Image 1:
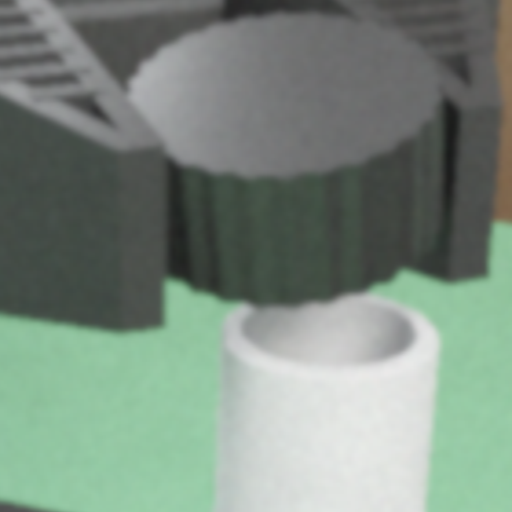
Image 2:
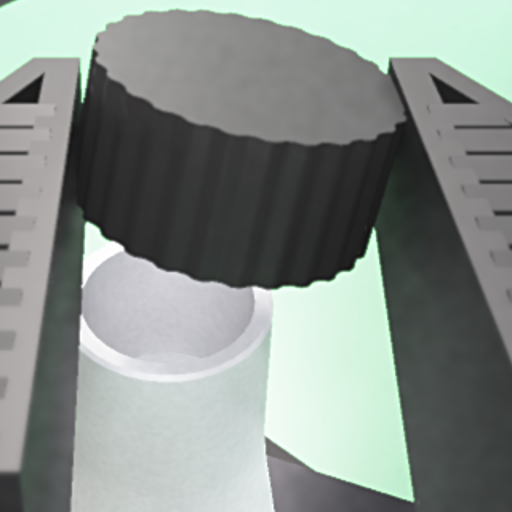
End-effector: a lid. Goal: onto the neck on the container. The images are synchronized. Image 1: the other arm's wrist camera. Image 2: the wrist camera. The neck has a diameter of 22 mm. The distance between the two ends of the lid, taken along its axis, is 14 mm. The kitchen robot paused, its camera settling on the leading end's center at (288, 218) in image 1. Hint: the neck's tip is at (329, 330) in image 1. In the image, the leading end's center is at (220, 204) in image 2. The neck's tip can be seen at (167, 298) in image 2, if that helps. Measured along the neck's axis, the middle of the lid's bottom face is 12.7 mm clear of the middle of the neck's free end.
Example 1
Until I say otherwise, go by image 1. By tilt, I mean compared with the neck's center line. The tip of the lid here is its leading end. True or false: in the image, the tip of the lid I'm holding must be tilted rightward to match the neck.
False

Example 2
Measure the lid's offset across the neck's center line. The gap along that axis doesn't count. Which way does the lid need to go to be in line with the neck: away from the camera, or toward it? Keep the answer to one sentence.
It needs to go away from the camera.

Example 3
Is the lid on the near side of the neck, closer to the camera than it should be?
Yes

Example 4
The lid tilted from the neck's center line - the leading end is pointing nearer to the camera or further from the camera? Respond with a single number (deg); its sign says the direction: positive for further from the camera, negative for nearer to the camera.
14.0

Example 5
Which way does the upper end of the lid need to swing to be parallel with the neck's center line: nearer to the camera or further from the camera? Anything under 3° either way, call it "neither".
further
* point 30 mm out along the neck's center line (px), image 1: (345, 38)
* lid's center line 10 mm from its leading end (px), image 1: (284, 130)
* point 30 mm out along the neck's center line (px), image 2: (168, 52)
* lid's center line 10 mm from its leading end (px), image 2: (241, 111)
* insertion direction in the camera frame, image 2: [0.00, 0.79, 0.61]
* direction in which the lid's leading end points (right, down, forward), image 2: [-0.18, 0.88, 0.44]
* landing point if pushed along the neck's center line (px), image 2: (216, 298)
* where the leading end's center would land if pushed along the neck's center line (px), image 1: (283, 337)

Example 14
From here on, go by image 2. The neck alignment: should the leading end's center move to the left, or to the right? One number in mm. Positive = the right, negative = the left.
-5.1
